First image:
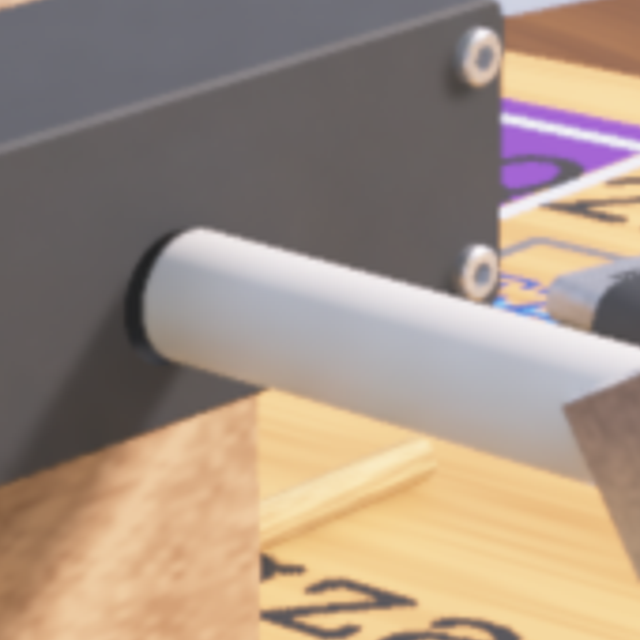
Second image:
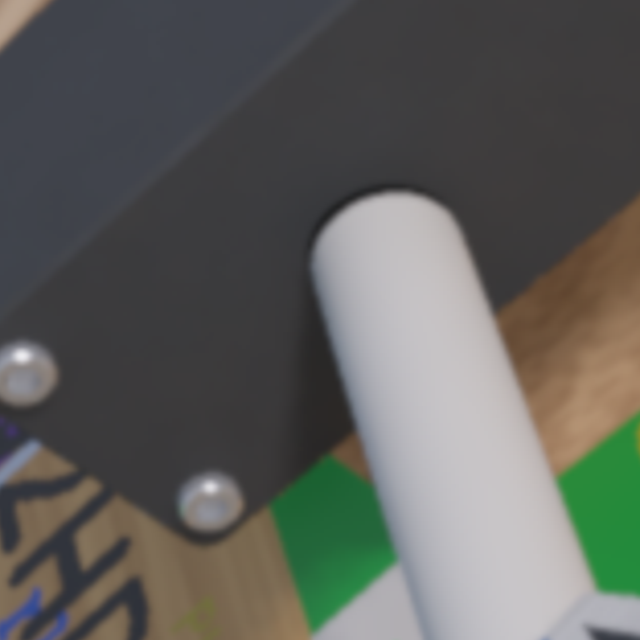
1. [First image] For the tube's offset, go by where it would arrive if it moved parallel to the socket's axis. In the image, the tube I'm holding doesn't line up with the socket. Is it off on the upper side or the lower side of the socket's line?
upper
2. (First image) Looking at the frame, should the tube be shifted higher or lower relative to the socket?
Lower
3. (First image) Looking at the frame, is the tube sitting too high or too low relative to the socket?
Too high
